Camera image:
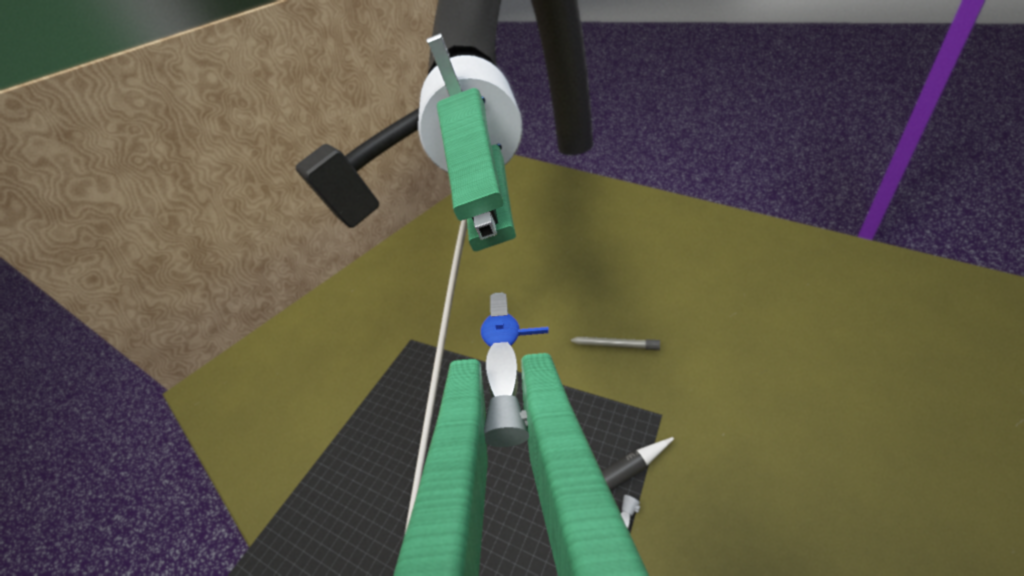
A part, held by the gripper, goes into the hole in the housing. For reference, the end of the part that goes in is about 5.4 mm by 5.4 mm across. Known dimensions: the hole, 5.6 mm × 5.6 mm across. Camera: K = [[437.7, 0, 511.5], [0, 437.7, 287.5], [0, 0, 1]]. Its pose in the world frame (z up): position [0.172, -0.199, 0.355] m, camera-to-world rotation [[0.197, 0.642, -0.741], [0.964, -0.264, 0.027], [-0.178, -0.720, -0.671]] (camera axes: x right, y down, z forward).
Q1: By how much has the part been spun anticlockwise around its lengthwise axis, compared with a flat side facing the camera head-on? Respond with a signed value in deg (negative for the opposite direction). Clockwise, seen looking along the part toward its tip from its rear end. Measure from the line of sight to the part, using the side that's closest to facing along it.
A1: 3

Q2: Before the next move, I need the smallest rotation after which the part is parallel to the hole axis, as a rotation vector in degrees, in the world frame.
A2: [0, 0, 4]

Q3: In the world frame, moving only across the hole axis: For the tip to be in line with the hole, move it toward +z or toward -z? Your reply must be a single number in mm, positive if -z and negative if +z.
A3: 12

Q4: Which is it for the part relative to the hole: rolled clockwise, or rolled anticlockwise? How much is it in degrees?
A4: 14° clockwise

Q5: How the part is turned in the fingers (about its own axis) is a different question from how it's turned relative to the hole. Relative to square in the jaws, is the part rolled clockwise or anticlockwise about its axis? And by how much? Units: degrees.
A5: 1° anticlockwise

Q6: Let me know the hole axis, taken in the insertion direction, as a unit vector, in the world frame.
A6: [-1.00, 0.07, -0.03]

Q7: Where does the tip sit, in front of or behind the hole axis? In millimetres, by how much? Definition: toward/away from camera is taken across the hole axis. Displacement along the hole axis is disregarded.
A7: 12 mm in front

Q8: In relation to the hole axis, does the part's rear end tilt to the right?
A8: No

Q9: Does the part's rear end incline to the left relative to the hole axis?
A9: Yes

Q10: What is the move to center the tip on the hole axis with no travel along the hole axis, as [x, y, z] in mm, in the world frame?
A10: [0.2, -2.3, -11.8]
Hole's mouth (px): [485, 230]
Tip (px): [498, 296]
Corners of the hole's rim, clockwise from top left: [478, 228], [489, 224], [493, 233], [482, 237]
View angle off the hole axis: 33°
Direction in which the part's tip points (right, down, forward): [-0.06, -0.65, 0.76]
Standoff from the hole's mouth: 61 mm
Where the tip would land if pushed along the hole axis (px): [485, 208]
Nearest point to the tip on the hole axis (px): [498, 320]
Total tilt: 4°
